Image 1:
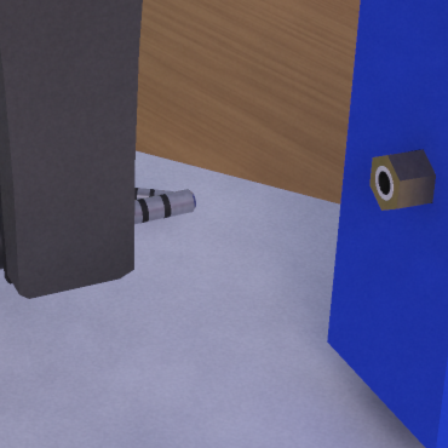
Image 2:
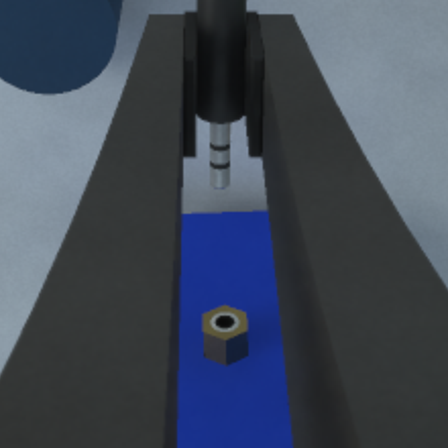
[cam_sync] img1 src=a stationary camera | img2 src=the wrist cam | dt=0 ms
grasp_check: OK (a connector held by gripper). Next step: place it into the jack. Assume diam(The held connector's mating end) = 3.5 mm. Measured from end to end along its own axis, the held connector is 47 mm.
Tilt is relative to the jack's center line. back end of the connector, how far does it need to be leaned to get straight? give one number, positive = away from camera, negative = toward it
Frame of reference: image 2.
-4°
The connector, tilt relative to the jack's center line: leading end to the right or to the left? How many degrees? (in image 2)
left, 2°
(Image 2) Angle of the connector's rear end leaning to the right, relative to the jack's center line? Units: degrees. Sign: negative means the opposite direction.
2
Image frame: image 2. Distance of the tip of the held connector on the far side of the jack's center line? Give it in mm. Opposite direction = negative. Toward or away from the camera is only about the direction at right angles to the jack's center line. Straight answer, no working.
-2.6
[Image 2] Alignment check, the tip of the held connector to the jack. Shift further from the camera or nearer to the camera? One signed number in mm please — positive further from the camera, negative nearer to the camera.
2.6
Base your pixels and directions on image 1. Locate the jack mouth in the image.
(384, 183)
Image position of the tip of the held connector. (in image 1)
(193, 199)
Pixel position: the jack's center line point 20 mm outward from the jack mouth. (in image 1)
(269, 202)
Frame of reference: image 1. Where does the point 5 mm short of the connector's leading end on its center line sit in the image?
(161, 206)
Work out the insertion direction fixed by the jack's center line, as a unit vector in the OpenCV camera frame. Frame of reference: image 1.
[0.93, -0.12, 0.35]
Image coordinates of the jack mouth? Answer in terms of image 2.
(225, 322)
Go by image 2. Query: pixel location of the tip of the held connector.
(219, 185)
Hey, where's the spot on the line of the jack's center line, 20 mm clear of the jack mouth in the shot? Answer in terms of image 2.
(222, 237)
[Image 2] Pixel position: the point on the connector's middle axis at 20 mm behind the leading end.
(220, 80)
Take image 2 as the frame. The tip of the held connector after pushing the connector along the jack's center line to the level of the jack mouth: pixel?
(224, 331)
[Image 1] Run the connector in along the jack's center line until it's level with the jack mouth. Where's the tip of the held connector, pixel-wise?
(386, 168)
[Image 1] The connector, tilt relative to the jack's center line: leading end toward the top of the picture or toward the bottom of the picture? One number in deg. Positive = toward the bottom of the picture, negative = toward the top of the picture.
-3
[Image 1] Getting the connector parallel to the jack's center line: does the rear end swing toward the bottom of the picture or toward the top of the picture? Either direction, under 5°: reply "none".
none
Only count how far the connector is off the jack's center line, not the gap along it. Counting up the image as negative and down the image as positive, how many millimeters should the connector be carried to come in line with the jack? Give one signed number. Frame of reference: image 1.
+2.2 mm
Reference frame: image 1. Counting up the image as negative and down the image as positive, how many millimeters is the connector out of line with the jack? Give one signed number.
-2.2 mm
